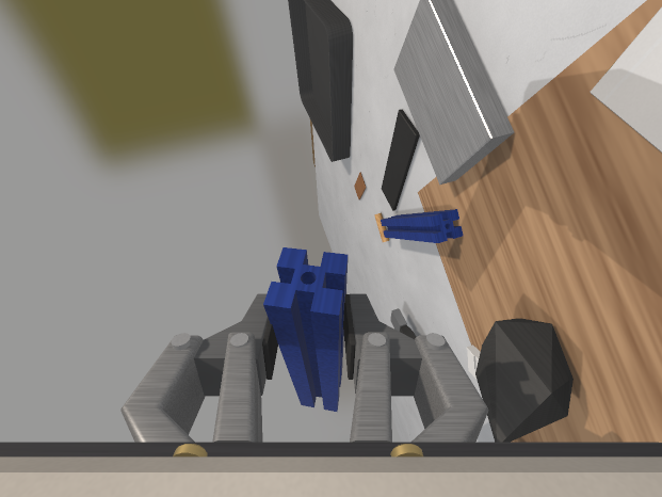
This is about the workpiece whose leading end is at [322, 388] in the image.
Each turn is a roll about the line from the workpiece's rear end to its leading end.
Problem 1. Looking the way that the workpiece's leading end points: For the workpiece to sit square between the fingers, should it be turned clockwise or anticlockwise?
anticlockwise
